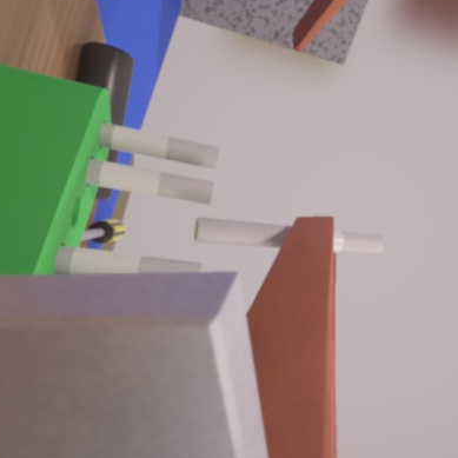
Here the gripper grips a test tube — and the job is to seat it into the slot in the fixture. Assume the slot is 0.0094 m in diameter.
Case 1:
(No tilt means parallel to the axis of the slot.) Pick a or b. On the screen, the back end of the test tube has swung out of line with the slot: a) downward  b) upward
b
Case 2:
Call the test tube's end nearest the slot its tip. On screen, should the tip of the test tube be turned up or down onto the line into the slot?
up
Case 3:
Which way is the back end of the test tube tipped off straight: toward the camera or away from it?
The back end is tipped away from the camera.
